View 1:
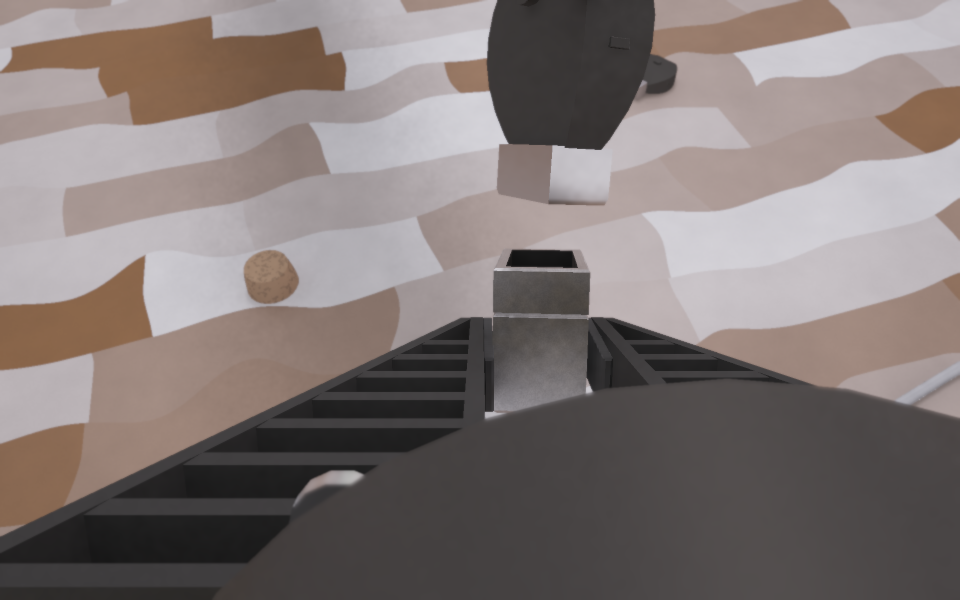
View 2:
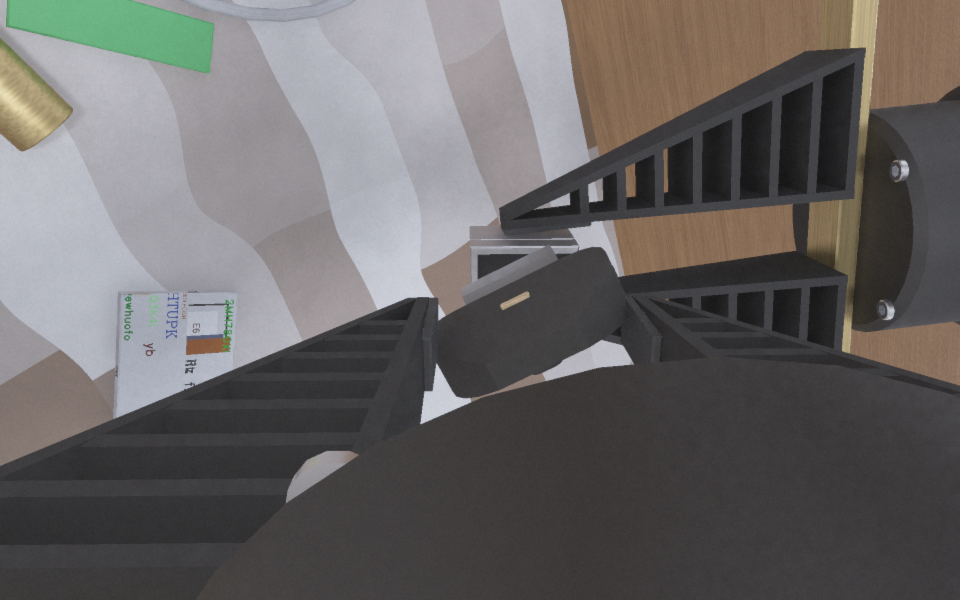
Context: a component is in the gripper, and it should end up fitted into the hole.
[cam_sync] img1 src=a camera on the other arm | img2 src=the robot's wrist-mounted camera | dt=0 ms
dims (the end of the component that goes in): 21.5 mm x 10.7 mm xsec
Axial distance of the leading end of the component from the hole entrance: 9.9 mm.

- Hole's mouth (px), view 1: (541,257)
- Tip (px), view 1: (548,199)
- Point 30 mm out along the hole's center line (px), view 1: (546,76)
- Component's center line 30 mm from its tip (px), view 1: (561,16)
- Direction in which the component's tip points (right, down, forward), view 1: [-0.05, 0.98, 0.21]
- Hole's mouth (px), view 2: (524,277)
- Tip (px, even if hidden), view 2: (515,285)
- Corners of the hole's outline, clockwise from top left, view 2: (477,254), (571,253), (569,299), (477,300)
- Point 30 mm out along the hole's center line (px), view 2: (535,319)
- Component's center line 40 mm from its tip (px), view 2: (533,344)
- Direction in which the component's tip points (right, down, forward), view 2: [-0.03, -0.26, 0.96]
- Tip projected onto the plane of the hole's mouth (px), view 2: (512,273)
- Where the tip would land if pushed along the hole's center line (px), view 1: (546,255)

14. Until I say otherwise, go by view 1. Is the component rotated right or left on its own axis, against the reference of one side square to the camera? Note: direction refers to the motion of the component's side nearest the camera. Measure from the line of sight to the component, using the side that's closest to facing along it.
Right

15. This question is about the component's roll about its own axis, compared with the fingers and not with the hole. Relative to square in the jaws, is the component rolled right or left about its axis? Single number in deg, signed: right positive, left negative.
26

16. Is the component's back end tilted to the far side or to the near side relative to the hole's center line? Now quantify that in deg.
Near side, 1°

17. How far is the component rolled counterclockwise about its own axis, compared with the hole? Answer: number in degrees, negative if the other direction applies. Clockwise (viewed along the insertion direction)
26

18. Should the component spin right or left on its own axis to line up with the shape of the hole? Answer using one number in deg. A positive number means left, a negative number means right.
26

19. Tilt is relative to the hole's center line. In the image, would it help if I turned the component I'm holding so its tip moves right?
Yes

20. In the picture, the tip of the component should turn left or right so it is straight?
right

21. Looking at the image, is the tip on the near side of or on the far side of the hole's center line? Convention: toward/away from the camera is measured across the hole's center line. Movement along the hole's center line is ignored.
Far side

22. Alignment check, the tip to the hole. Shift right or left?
Left

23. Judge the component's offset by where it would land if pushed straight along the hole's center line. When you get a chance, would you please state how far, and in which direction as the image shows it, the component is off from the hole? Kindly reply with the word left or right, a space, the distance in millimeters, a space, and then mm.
right 0.9 mm
